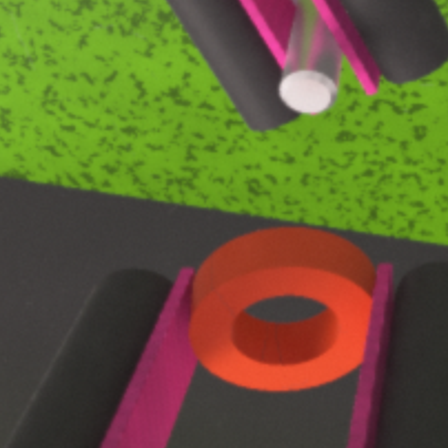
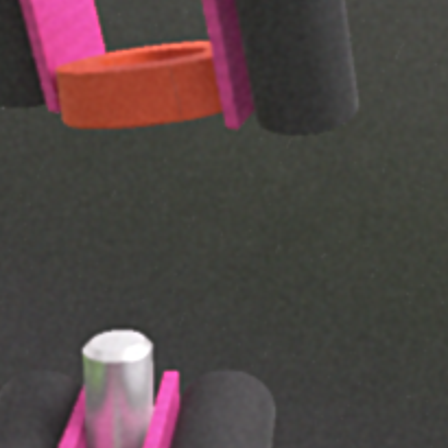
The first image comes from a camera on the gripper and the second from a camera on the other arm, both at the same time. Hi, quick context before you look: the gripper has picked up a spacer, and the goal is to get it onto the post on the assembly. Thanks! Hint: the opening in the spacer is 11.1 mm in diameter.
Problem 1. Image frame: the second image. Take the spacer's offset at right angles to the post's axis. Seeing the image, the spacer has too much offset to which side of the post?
The right
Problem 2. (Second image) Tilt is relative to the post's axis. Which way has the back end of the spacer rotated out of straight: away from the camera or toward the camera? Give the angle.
Away from the camera, 3°
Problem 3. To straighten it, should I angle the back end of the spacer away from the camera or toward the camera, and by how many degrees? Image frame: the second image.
Toward the camera, 3 degrees
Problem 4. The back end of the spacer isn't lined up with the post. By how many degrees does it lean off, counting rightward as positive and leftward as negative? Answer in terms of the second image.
-6°
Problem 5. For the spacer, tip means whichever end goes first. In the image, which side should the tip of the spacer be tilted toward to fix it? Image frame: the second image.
Left
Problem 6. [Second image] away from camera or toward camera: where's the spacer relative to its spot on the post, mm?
away from camera, 6.2 mm
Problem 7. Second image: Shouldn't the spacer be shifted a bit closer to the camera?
Yes
